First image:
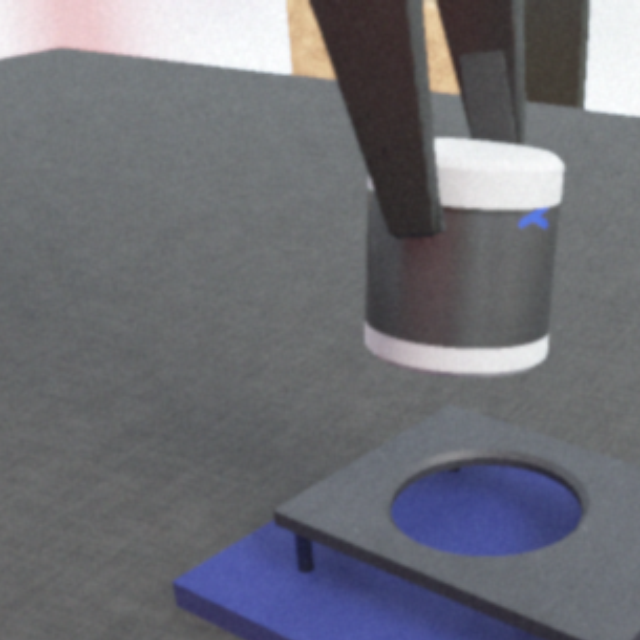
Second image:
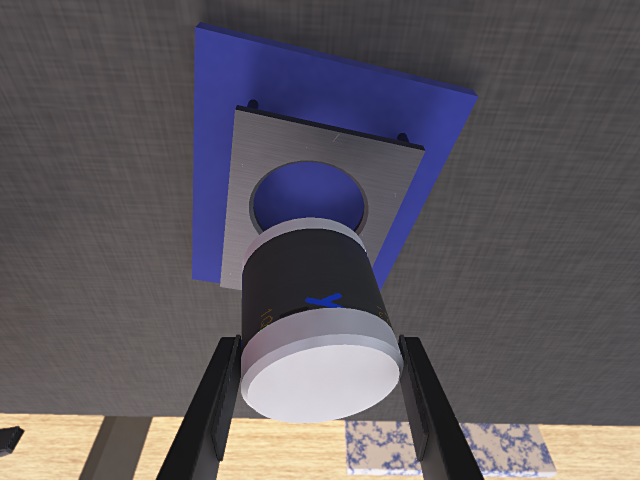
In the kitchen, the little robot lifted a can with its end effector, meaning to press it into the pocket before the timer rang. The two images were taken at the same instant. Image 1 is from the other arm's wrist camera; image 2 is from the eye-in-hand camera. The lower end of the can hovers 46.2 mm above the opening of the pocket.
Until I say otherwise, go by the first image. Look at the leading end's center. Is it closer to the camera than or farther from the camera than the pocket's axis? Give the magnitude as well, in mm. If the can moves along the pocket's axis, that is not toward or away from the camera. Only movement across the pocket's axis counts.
farther, 3.3 mm
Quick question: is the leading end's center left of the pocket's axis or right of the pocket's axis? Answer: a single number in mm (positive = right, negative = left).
-8.9
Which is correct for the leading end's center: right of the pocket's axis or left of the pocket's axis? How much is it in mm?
left, 8.9 mm
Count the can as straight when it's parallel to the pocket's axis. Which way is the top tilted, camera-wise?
Away from the camera.
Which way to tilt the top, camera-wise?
Toward the camera.
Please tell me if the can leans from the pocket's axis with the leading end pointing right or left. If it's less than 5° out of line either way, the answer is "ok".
ok
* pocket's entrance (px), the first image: (487, 498)
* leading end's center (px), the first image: (456, 352)
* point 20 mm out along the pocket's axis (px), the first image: (487, 439)
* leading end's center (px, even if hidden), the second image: (304, 263)
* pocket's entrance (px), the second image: (308, 213)
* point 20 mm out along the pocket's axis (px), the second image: (307, 238)
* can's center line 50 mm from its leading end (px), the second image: (322, 374)
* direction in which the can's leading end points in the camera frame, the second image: [-0.14, -0.66, 0.74]
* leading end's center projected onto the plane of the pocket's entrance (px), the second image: (307, 198)
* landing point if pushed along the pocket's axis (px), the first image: (457, 492)
